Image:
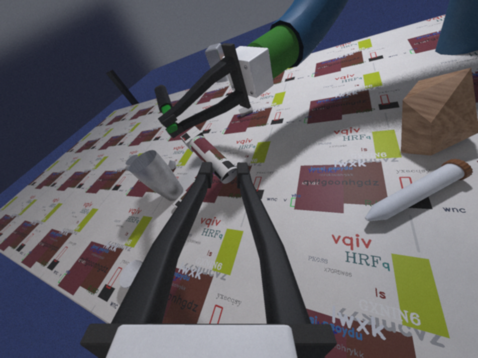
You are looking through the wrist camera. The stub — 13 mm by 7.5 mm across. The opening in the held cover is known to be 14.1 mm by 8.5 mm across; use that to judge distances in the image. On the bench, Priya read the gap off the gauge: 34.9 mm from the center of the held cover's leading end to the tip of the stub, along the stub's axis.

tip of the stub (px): (172, 129)
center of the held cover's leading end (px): (190, 135)
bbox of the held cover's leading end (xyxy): [179, 125, 200, 145]
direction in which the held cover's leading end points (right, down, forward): [-0.59, -0.57, 0.57]
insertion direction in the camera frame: [-0.37, -0.63, 0.68]
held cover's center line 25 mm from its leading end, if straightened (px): (195, 148)
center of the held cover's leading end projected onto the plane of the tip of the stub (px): (184, 121)

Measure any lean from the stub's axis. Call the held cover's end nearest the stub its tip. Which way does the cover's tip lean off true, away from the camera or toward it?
Toward

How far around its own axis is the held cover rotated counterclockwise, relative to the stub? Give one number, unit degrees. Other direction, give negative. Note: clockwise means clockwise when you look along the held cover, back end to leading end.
2

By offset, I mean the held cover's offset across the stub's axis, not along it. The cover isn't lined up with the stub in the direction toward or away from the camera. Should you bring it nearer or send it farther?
Farther

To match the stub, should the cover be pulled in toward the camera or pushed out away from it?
Pushed out

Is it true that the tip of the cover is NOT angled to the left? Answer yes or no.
no

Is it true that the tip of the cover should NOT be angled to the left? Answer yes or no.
yes

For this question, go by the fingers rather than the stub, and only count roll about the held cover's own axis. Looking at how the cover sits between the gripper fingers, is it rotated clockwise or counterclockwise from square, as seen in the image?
Counterclockwise

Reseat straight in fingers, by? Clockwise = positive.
+20°

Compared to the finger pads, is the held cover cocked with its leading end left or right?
left

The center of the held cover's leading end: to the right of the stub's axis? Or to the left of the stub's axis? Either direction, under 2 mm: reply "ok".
right
